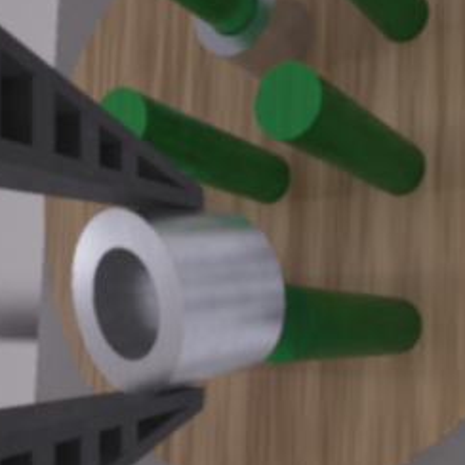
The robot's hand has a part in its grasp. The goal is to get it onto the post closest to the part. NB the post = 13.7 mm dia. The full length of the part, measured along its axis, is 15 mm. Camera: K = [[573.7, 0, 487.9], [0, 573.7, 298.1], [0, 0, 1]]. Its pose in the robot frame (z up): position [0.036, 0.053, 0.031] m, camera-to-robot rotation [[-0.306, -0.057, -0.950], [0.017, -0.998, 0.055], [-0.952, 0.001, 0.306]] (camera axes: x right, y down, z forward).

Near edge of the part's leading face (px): (285, 296)
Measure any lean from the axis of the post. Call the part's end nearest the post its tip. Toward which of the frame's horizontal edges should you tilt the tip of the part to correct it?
Toward the bottom edge
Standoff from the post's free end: 11.7 mm
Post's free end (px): (278, 323)
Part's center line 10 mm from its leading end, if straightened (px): (173, 285)
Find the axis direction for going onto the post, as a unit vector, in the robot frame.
[-1.00, 0.00, 0.00]
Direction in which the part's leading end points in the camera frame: [0.48, -0.12, 0.87]
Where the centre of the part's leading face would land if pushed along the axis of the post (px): (280, 295)
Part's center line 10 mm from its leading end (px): (163, 299)
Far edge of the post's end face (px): (245, 320)
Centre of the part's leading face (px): (229, 290)
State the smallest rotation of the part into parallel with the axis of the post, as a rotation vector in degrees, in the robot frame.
[0, 11, 10]
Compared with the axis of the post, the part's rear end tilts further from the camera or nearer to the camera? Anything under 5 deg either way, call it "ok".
Further
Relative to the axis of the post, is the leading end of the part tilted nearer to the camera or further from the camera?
Nearer
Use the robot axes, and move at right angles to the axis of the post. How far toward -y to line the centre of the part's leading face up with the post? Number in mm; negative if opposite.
4.6
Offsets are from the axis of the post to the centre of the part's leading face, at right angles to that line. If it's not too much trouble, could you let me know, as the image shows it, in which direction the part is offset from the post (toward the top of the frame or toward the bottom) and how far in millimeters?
Toward the top of the frame, 4.6 mm
